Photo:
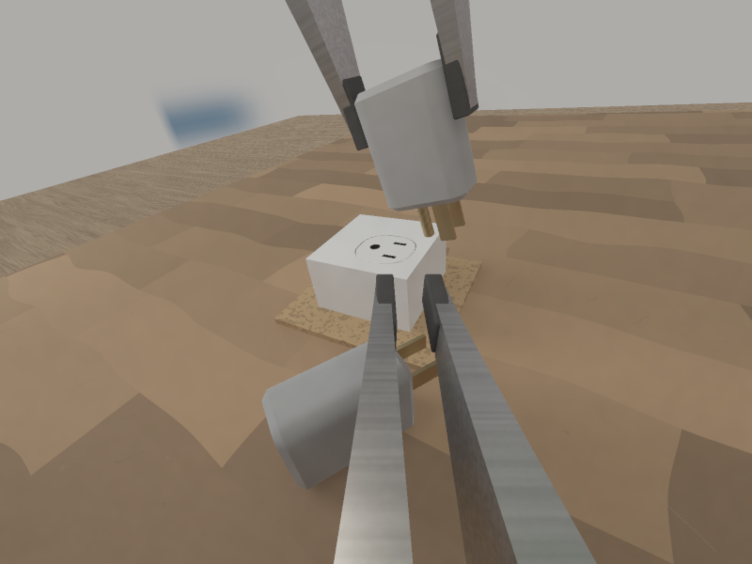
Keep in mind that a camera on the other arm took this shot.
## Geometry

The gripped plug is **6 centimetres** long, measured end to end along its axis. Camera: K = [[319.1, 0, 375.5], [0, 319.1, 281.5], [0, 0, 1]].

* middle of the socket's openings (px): (385, 248)
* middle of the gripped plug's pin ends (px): (442, 234)
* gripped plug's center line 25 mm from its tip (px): (427, 177)
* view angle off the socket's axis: 61°
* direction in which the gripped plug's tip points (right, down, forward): [0.33, 0.83, 0.45]
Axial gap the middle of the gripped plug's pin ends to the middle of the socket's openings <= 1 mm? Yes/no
no
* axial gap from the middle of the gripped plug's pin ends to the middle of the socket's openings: 0.0134 m
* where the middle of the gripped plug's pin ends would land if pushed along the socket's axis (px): (441, 260)
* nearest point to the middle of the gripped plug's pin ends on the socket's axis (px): (382, 223)
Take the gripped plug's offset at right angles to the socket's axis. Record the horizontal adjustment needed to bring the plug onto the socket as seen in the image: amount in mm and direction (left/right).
26.4 mm left
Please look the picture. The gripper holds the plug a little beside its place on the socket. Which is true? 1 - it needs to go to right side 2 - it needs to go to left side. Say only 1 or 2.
2
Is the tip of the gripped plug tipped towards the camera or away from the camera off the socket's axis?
towards
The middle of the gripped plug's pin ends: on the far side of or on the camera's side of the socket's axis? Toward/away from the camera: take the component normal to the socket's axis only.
camera's side
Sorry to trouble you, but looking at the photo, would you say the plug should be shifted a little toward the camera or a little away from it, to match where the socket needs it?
away
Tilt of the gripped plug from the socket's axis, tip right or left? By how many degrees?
14° right
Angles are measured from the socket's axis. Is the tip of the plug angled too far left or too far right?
Too far right
